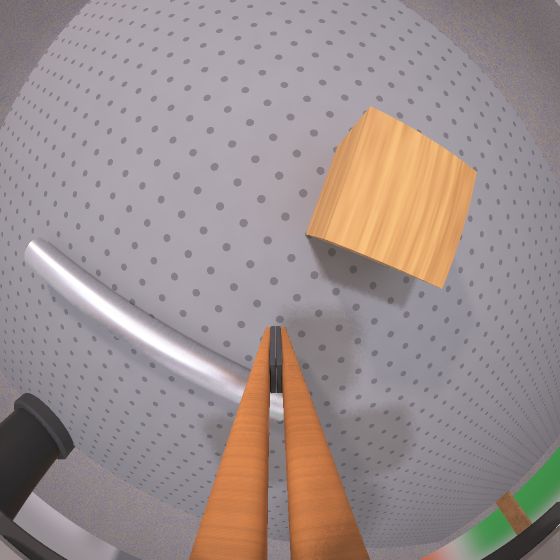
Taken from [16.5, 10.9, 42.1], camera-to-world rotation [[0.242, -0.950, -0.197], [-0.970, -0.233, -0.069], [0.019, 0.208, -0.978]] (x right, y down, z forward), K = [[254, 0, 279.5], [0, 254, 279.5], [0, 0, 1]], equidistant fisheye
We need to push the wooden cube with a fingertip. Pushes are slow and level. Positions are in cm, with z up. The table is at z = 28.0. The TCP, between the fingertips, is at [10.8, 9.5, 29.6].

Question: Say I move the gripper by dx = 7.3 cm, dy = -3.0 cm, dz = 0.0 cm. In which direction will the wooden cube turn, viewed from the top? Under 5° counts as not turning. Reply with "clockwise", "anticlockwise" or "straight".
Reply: straight

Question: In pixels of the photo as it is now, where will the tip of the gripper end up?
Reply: [367, 220]

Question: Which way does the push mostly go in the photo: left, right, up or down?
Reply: up

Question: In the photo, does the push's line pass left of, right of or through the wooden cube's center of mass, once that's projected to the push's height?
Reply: Through it
